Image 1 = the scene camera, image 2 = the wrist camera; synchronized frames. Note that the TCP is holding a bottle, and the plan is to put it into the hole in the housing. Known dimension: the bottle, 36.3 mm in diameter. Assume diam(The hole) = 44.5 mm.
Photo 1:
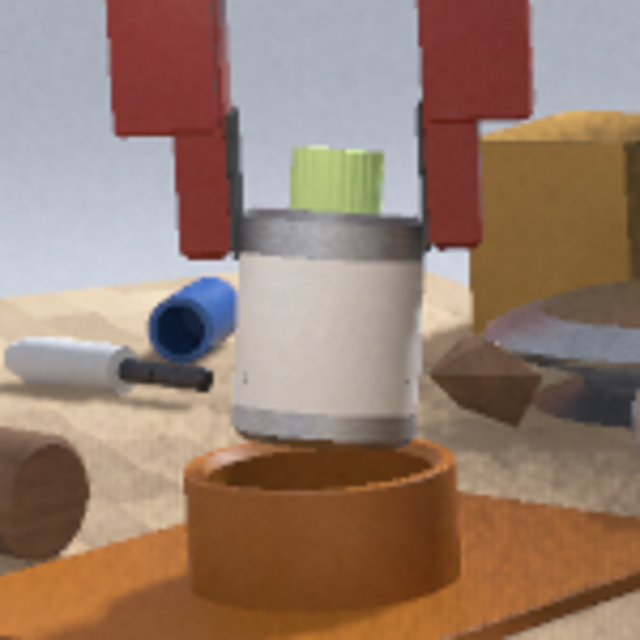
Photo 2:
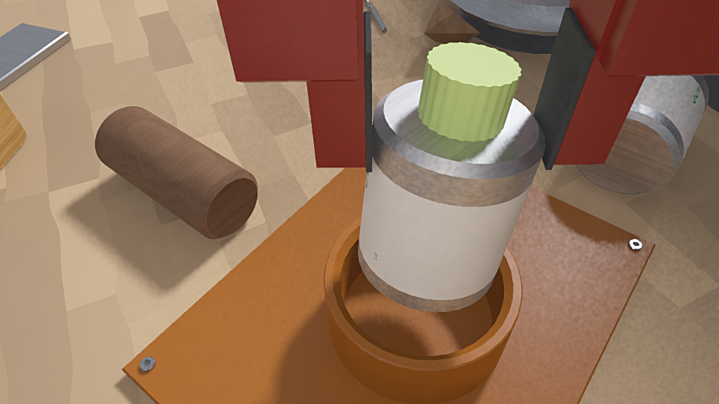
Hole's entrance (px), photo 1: (318, 462)
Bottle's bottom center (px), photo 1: (322, 441)
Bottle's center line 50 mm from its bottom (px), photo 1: (336, 185)
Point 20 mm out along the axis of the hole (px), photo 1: (313, 361)
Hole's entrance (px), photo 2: (421, 274)
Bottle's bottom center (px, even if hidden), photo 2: (424, 260)
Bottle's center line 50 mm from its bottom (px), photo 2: (465, 95)
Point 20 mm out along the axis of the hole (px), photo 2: (427, 228)
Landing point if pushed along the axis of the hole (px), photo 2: (423, 268)
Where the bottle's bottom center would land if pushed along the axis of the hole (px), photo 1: (323, 459)
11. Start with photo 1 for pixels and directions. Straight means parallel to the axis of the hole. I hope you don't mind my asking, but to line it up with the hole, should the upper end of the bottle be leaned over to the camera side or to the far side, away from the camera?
Camera side
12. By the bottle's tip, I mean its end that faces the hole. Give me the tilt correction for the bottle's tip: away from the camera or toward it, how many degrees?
Away from the camera, 6°
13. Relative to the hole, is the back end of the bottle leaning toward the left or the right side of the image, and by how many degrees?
Toward the right side, 6 degrees
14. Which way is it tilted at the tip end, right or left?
left
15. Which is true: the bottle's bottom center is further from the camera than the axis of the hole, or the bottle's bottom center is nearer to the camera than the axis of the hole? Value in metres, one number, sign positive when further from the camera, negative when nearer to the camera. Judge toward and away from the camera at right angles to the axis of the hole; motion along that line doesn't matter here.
0.0020
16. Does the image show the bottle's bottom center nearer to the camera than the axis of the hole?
No
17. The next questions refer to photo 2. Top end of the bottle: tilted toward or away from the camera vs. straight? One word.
away
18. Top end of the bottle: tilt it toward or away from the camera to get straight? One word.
toward
